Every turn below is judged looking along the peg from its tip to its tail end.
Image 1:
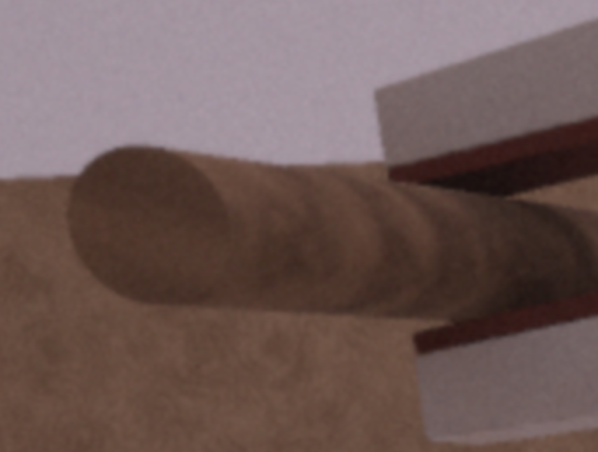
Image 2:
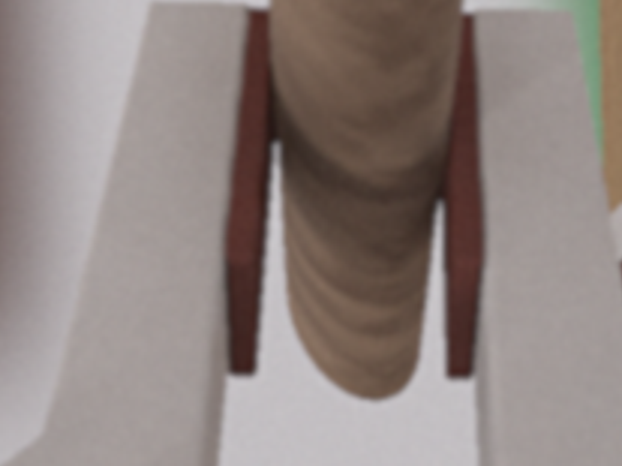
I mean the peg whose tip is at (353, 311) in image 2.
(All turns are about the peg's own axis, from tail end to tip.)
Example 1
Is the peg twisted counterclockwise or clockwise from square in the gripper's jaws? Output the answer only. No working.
Clockwise
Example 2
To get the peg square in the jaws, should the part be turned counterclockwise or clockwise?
Counterclockwise
